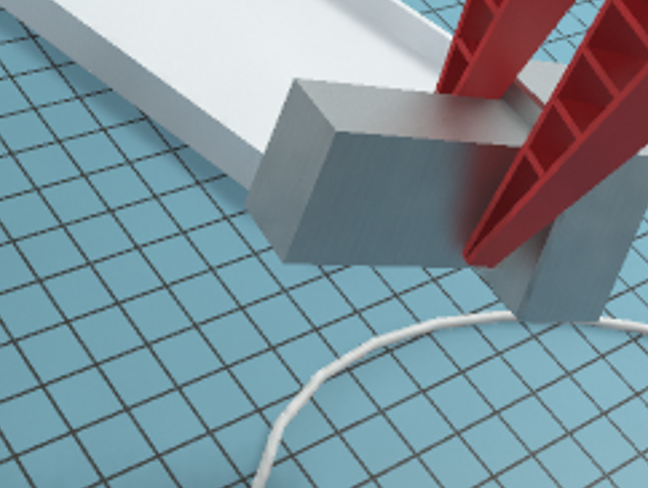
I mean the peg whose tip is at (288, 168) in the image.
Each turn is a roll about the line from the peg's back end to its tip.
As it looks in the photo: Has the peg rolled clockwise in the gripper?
No
